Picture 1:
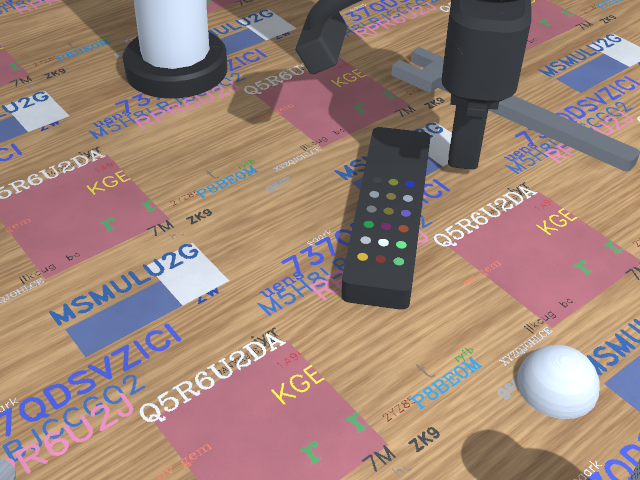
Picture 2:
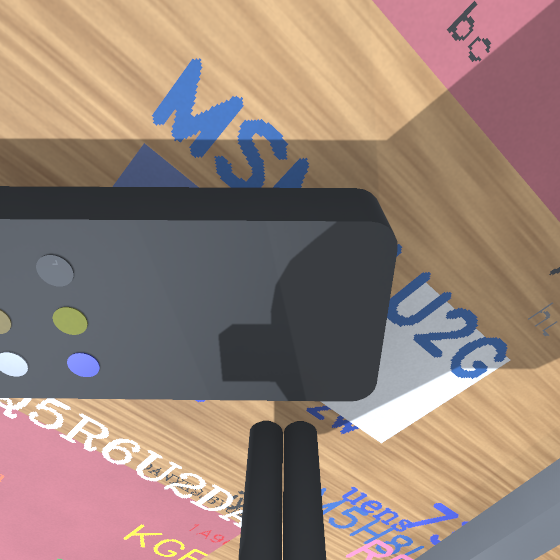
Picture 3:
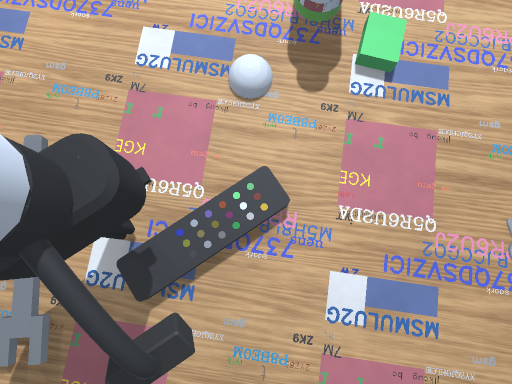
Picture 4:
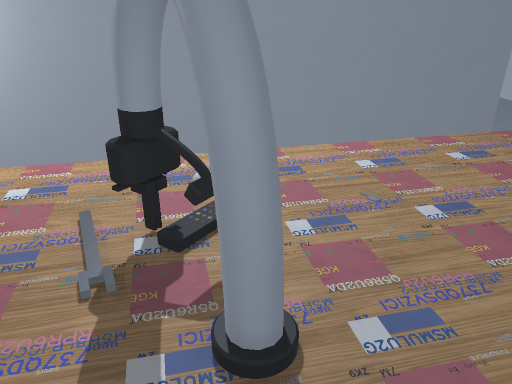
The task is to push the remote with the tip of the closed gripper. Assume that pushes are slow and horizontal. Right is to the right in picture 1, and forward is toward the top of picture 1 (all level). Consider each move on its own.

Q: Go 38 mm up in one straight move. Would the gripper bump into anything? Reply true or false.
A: false

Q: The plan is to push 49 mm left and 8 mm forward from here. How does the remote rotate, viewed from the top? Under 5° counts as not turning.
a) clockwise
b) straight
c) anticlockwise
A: c

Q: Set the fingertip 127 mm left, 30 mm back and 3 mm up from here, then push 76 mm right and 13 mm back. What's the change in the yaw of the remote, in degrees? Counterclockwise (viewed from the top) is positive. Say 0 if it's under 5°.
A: -23

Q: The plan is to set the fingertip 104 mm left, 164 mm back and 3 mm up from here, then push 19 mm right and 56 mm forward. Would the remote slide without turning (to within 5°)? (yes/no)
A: yes

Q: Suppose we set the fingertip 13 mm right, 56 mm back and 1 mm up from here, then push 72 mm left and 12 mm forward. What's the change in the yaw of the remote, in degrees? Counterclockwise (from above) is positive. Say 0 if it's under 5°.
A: 19

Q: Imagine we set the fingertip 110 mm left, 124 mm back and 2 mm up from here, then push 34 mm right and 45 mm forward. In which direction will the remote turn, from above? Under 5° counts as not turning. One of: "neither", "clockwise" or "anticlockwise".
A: anticlockwise

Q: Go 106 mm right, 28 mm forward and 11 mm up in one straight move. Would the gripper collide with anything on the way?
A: No

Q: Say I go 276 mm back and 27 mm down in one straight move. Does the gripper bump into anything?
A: Yes.
